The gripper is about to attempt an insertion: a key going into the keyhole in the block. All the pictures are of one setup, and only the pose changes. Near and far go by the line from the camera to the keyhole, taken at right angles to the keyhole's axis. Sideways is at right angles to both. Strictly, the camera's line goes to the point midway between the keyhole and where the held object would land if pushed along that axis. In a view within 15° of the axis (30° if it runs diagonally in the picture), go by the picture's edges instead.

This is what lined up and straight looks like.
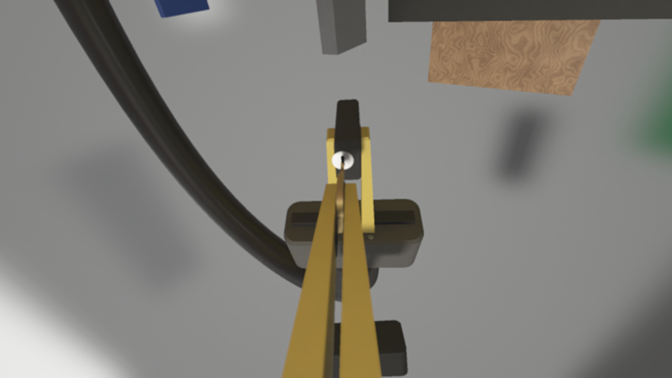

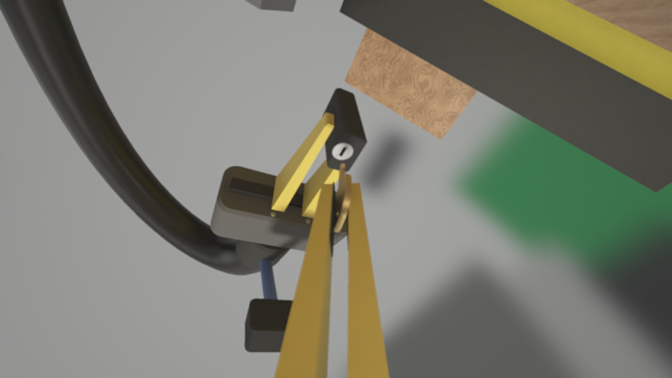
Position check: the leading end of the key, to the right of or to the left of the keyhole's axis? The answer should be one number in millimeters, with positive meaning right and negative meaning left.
-1.6

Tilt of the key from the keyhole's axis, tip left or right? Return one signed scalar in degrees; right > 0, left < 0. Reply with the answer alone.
6

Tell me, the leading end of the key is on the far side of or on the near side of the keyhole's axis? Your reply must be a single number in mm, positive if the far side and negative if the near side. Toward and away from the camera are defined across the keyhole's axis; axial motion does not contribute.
0.4

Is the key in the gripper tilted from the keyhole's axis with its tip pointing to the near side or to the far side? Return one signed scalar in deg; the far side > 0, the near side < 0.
6

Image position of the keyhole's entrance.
(342, 151)

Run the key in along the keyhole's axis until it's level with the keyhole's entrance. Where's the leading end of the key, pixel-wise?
(340, 152)

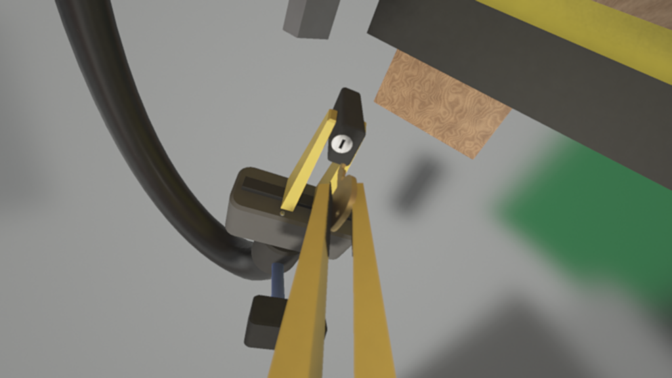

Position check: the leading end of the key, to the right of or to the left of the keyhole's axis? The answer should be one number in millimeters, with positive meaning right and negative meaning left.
-0.1

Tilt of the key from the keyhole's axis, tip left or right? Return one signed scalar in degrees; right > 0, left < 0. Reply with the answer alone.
1

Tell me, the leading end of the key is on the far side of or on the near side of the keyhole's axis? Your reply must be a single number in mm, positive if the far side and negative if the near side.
3.8

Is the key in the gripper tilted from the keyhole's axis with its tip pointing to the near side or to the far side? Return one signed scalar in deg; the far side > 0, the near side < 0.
1

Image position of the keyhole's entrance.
(341, 144)

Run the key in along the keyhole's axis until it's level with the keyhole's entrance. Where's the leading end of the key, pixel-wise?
(341, 149)

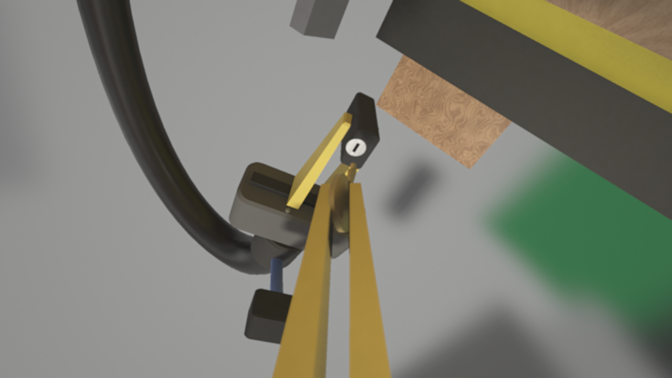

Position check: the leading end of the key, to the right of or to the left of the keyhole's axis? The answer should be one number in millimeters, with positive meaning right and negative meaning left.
-1.1

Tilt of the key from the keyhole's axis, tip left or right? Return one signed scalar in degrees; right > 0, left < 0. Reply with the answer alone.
11

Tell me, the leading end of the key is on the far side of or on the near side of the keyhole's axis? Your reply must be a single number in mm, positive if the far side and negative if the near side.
-2.0

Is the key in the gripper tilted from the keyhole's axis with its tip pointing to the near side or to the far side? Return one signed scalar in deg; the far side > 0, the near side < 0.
0

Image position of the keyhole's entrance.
(355, 147)

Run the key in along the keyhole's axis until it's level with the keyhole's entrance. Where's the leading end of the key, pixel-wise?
(354, 145)

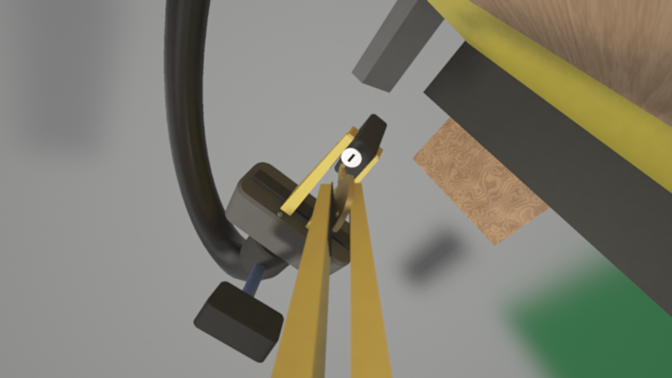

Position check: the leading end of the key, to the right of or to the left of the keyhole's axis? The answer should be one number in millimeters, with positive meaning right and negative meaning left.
-2.8

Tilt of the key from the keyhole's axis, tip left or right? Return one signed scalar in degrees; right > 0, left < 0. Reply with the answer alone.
-16

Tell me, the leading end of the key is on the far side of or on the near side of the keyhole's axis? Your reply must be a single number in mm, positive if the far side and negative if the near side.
-1.9

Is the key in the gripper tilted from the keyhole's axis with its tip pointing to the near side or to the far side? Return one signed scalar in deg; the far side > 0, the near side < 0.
-3

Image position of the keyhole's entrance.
(351, 157)

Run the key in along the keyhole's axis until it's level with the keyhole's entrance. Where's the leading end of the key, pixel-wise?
(348, 153)

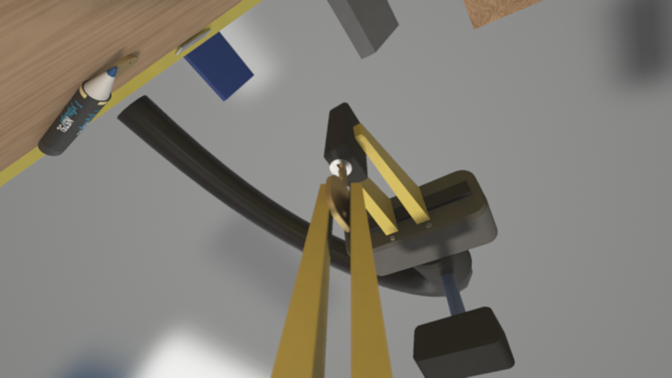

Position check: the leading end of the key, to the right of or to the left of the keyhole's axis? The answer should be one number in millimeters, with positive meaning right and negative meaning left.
1.2

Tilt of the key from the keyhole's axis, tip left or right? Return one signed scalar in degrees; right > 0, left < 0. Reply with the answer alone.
0

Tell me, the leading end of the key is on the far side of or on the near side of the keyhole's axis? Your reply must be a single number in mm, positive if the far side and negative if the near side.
-2.9

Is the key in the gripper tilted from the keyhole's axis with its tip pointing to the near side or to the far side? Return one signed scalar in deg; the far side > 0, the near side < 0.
-1

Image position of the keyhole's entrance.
(340, 168)

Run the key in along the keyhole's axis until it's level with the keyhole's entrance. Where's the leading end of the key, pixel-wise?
(342, 164)
